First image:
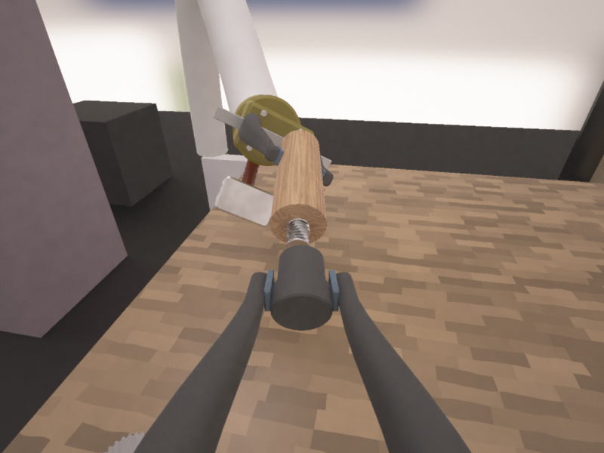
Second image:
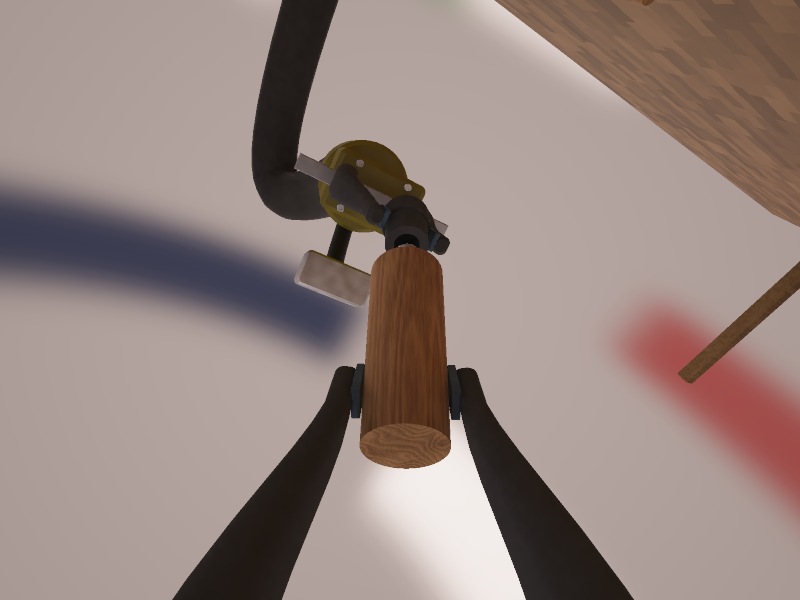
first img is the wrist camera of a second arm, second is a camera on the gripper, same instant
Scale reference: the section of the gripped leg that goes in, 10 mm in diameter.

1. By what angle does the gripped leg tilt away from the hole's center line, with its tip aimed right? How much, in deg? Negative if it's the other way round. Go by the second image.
1.8
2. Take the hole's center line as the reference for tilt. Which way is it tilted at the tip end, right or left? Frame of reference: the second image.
right
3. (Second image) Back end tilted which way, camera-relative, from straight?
Away from the camera.
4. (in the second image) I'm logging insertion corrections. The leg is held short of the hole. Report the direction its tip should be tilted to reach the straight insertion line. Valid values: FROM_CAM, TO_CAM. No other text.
FROM_CAM
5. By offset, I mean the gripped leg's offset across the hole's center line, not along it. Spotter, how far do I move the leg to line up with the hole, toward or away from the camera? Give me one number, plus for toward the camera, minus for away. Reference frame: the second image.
-2.6 mm
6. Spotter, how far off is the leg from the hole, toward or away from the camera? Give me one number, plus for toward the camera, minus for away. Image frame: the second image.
+2.6 mm
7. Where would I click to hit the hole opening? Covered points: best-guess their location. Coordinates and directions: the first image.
(301, 261)
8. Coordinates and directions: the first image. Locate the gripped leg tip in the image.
(297, 247)
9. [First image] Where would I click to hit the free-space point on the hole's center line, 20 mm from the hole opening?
(301, 227)
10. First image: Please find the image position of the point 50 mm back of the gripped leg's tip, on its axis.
(299, 175)
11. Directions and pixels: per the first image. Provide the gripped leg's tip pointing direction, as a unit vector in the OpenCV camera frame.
[-0.01, 0.71, -0.70]
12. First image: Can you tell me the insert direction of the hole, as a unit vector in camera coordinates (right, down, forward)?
[0.00, 0.65, -0.76]
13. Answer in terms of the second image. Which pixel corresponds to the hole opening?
(406, 245)
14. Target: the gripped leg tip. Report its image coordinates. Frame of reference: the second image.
(407, 253)
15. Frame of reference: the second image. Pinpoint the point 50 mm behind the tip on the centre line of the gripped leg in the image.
(406, 358)
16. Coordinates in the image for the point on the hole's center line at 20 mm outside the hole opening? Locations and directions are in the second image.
(408, 274)
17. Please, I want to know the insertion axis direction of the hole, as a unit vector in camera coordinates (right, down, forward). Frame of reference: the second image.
[-0.01, -0.64, 0.77]
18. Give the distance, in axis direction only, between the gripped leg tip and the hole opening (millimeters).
10.2 mm
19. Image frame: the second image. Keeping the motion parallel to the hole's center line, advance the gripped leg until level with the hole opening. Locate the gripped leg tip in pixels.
(406, 239)
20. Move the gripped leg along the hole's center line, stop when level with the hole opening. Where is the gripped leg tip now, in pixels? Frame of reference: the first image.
(297, 265)
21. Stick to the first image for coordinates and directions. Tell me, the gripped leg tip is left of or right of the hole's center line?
left
